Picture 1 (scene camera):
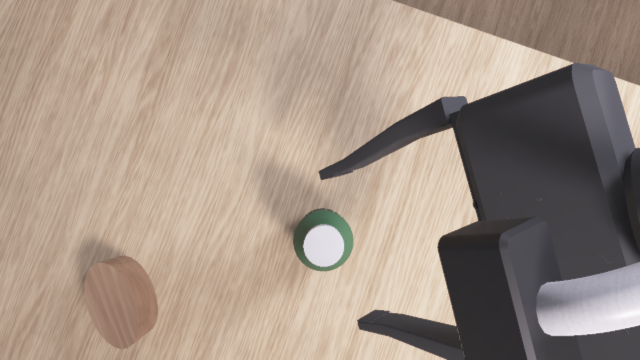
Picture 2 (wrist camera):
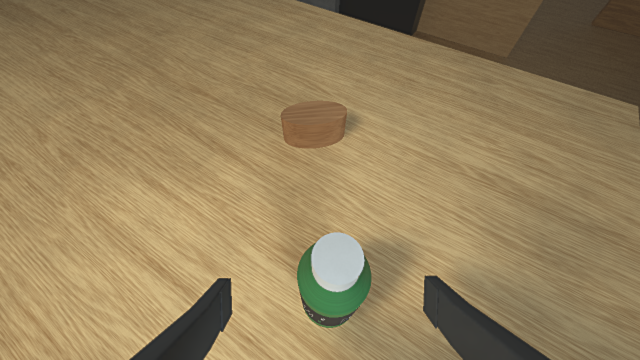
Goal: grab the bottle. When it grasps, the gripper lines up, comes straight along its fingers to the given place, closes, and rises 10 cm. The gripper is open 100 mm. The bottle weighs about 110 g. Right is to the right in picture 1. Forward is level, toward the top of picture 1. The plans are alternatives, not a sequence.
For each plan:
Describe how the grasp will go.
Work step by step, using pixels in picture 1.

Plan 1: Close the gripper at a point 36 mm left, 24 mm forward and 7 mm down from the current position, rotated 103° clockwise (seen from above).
Open fingertips: (231, 213) and (367, 209)
Their height above the table: 92 mm
Way in: clear.
The fingers overlap it by 28 mm from their tips.
Width at the pads: 26 mm
Once gripped, the pads press on it about 10° from head-on.
Weight: about 110 g
Center of mass: (323, 237)
The pads can hold that.
Answer: It's held firmly, and lifts cleanly.

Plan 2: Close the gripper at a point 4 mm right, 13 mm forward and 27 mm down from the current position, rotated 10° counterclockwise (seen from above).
Open fingertips: (323, 166) and (377, 282)
Their height above the table: 71 mm
Way in: clear.
The fingers overlap it by 4 mm from their tips.
They meet a corner or a slope.
That's too steep for friction to hold.
Answer: It slips out as the fingers close.

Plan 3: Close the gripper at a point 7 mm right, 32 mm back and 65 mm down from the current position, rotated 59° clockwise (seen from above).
Open fingertips: (310, 314) and (389, 232)
Their height above the table: 33 mm
Way in: clear.
Between the pads: nothing. They close 12 mm to the side of it.
Answer: The fingers miss it, and close on air.

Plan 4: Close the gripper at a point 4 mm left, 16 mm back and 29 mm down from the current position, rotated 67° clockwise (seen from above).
Open fingertips: (290, 300) and (391, 223)
Their height above the table: 69 mm
Way in: clear.
The fingers overlap it by 7 mm from their tips.
They meet a corner or a slope.
That's too steep for friction to hold.
Answer: It slips out as the fingers close.

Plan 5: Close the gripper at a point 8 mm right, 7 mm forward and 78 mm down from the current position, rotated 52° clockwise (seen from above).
Open fingertips: (317, 271) and (383, 185)
Their height above the table: 20 mm
Way in: clear.
The fingers overlap it by 22 mm from their tips.
They meet a corner or a slope.
That's too steep for friction to hold.
Answer: It slips out as the fingers close.
